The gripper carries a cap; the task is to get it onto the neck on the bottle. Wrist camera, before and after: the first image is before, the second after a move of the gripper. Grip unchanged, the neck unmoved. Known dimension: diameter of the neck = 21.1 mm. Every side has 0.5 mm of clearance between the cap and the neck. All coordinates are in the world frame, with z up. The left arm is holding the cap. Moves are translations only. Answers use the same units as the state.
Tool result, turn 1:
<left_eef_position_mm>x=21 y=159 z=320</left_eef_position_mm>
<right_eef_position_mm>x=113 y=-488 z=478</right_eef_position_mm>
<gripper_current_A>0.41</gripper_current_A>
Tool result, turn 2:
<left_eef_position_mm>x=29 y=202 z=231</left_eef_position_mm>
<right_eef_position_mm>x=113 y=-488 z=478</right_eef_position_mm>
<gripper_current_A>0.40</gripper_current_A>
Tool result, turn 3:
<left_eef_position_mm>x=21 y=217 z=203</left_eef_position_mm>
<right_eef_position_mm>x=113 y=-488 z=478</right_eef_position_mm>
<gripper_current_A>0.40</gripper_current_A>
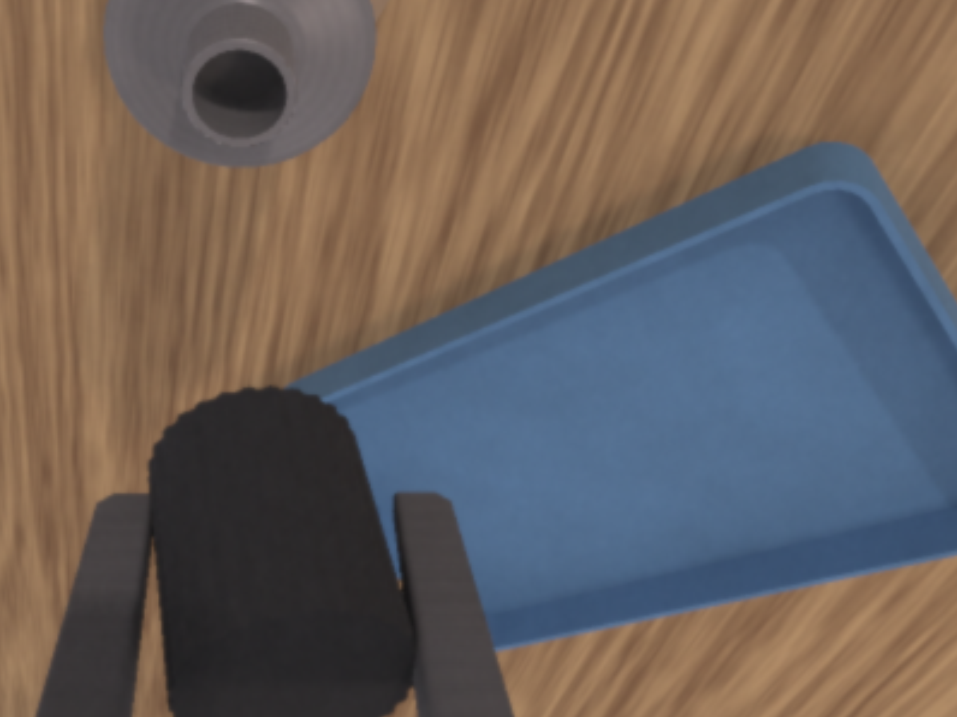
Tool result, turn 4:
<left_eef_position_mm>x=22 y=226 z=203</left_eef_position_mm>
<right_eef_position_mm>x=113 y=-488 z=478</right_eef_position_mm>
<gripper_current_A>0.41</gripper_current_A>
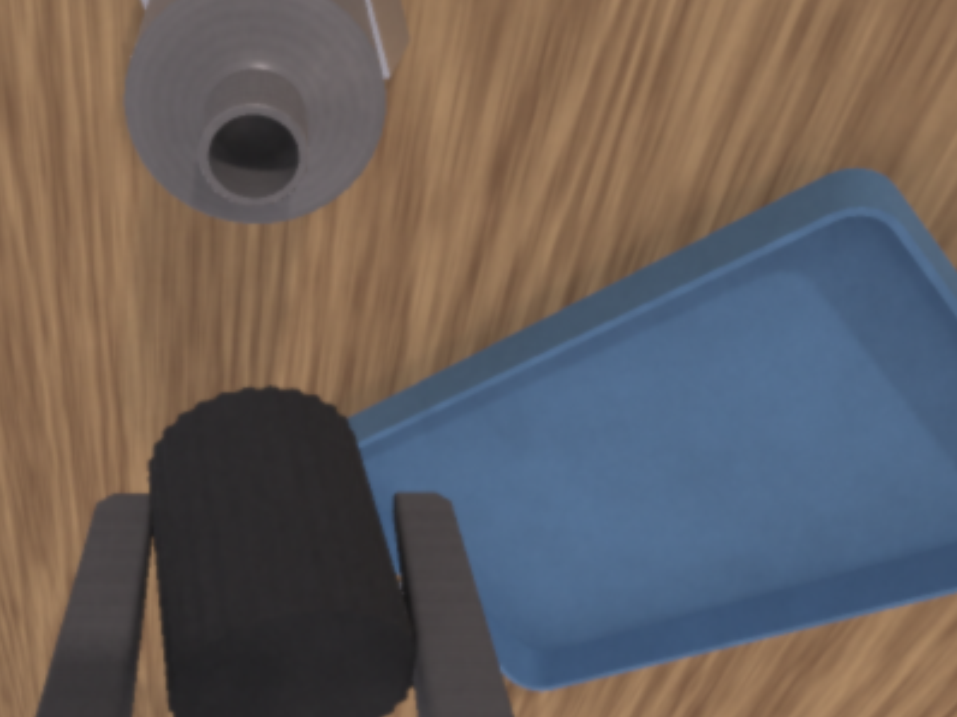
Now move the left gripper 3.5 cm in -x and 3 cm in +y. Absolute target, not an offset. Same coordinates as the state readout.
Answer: x=-13 y=256 z=203
